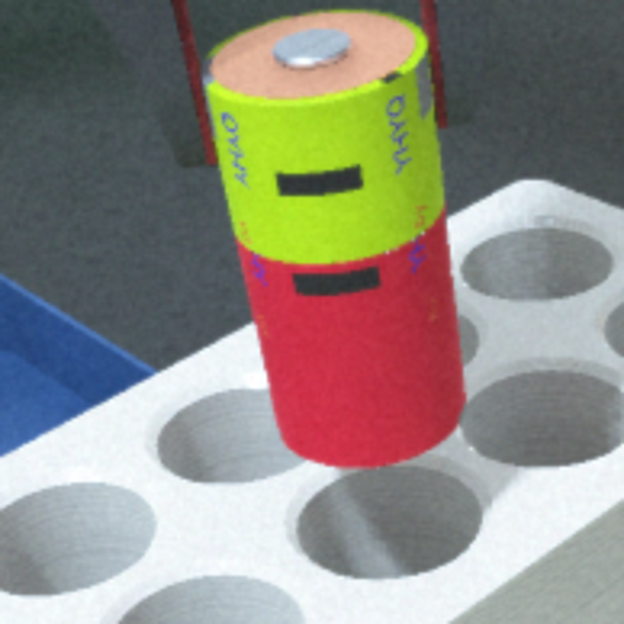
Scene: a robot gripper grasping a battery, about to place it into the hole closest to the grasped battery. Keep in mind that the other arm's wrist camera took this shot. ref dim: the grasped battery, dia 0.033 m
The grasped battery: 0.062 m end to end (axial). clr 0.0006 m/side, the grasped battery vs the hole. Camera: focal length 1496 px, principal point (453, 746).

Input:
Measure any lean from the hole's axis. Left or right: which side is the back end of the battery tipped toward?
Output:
Left

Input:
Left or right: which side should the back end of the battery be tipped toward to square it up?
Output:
Right

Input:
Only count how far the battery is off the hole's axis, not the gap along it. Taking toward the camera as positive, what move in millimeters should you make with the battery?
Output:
1.6 mm

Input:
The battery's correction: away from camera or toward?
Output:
Toward the camera.

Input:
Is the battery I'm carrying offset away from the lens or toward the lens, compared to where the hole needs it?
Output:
It's offset away from the lens.
